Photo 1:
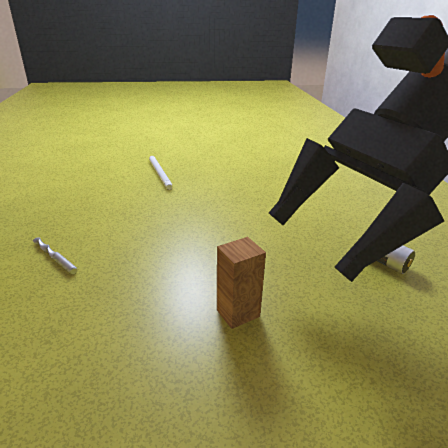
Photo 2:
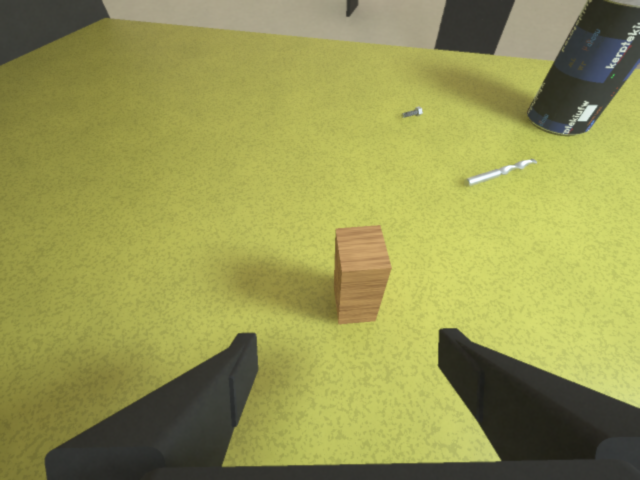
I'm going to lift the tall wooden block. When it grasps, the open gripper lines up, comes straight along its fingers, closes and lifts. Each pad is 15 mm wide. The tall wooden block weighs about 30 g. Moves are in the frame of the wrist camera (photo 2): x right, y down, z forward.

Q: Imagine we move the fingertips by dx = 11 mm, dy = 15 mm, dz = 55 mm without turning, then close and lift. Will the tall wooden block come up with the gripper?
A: No
